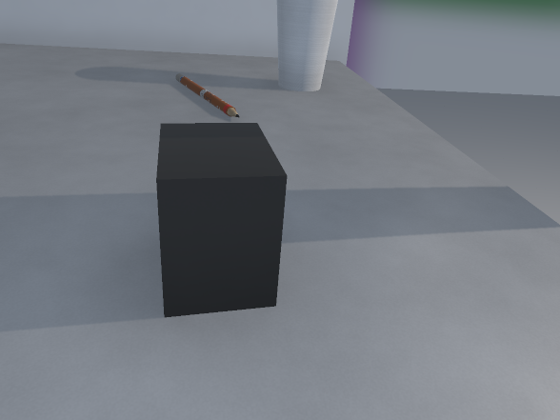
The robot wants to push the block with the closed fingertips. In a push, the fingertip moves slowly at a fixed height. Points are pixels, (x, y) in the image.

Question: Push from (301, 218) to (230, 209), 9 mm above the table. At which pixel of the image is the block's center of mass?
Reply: (215, 210)

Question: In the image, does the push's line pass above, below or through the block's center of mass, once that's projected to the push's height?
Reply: Above it

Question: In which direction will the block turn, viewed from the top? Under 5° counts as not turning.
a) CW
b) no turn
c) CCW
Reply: c
